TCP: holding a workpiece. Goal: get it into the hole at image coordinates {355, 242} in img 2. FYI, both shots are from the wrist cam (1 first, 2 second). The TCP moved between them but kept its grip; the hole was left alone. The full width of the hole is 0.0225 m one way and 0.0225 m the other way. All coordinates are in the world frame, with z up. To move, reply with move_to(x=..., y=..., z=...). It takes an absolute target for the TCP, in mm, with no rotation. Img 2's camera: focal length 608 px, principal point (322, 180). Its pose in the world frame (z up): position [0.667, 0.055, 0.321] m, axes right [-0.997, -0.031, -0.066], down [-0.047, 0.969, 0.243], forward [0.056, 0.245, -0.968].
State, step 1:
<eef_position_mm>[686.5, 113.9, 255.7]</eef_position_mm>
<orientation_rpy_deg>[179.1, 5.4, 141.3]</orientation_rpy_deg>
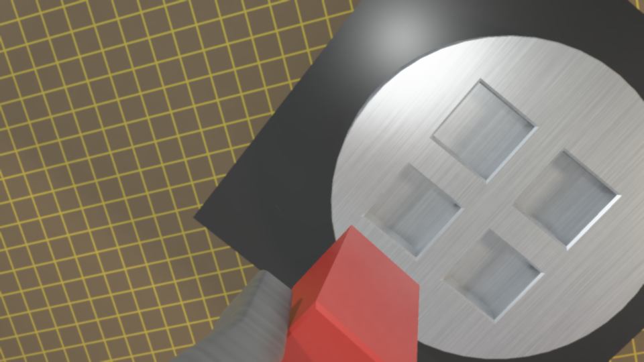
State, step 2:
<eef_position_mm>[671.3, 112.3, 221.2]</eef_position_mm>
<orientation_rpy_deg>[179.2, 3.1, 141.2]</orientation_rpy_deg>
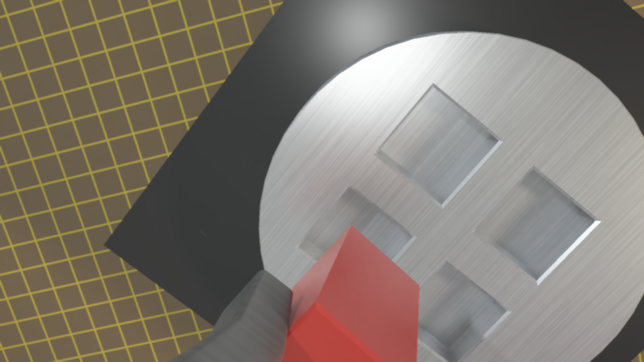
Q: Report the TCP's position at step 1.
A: [686.5, 113.9, 255.7]

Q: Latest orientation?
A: [179.2, 3.1, 141.2]

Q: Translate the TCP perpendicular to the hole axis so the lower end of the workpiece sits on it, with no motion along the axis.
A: move_to(x=671.8, y=111.9, z=221.2)
